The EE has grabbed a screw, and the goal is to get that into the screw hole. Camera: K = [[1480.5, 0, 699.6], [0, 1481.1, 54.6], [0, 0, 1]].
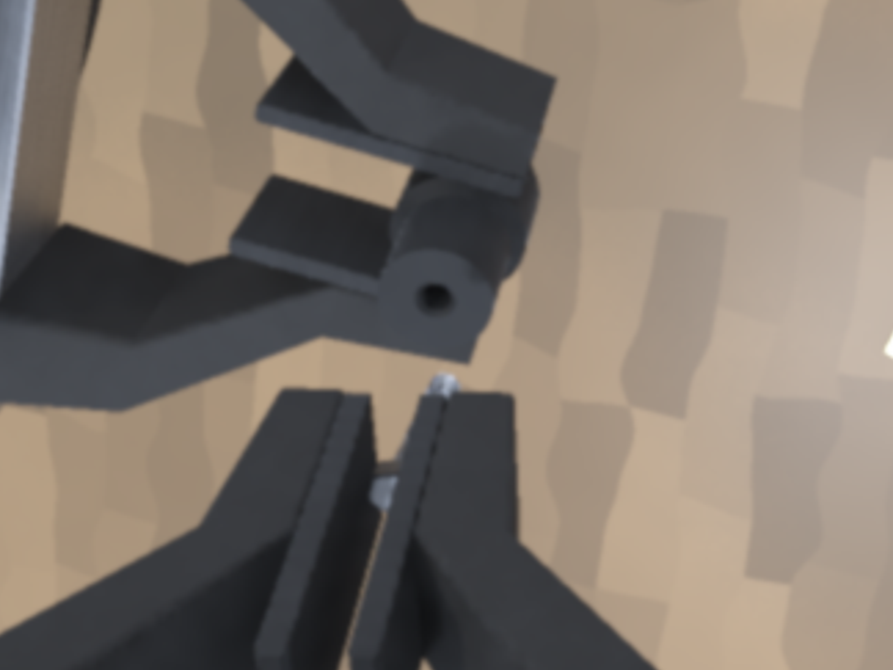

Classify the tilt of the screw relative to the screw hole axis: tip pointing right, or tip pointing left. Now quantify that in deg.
Can't tell exactly from this view: probably between 21 degrees left and 16 degrees right. I'd look again from closer, or from another side.

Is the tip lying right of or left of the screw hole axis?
Right

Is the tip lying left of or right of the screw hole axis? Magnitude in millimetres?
Right, 3.7 mm

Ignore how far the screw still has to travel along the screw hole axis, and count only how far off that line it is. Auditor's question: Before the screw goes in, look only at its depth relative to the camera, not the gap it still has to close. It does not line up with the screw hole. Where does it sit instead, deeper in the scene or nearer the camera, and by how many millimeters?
Deeper in the scene, 2.6 mm

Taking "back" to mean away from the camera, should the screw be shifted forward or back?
forward

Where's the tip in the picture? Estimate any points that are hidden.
(445, 384)

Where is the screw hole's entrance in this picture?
(435, 299)

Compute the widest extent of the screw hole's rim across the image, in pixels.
32 px

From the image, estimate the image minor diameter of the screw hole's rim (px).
26 px

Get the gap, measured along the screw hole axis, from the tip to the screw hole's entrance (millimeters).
9.1 mm

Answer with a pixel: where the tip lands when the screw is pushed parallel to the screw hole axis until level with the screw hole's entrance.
(463, 330)

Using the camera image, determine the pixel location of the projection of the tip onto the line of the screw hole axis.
(415, 353)

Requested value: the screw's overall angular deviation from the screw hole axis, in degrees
5 degrees
